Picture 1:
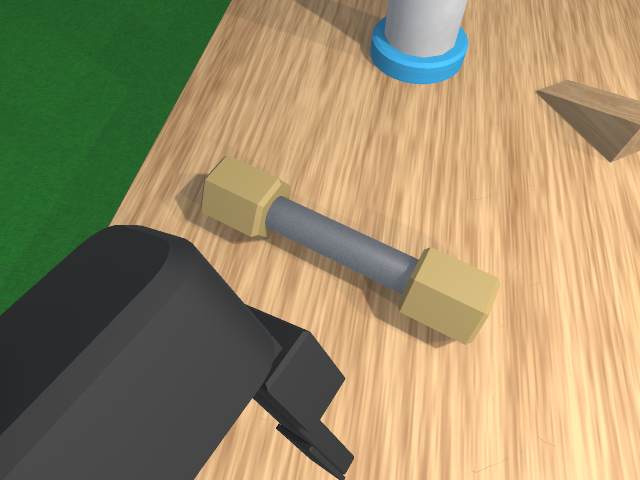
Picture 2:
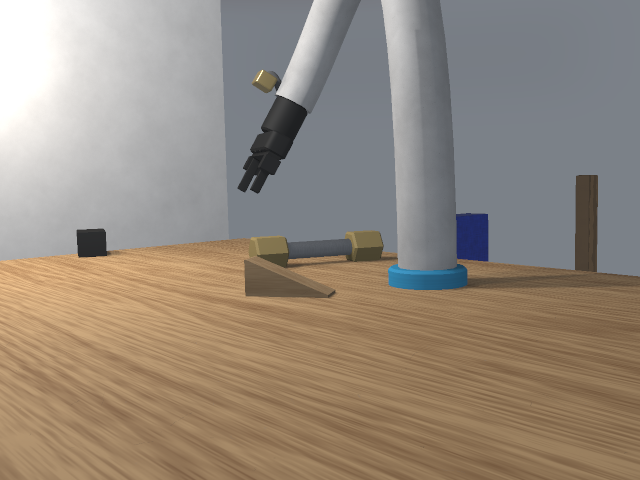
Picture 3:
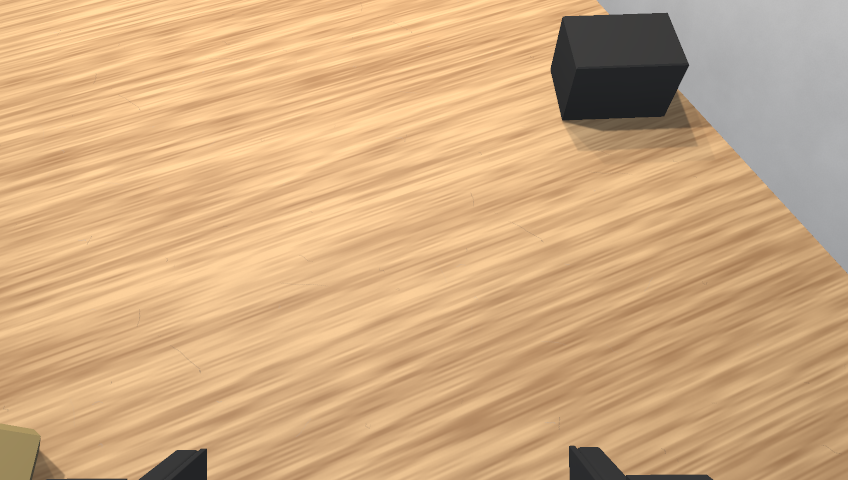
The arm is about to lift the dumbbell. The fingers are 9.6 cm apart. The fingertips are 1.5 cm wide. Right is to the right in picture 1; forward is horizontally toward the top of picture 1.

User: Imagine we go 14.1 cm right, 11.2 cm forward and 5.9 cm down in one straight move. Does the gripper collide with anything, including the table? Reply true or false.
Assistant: false
